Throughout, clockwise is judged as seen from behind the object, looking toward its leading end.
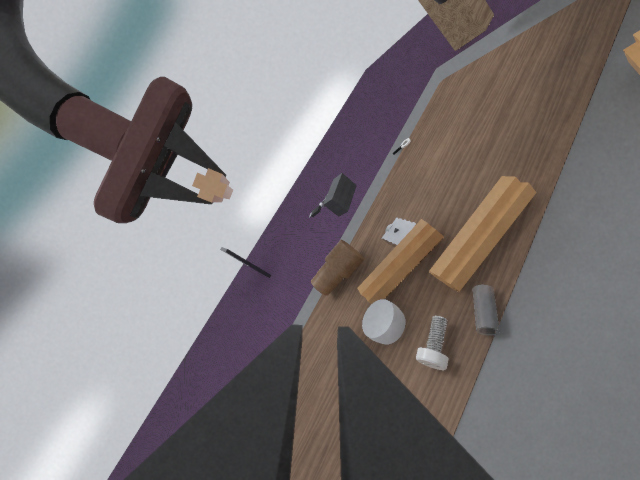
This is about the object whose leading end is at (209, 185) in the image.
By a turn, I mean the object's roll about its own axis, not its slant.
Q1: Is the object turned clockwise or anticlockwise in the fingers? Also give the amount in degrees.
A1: 5 degrees clockwise
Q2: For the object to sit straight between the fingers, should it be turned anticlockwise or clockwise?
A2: Anticlockwise
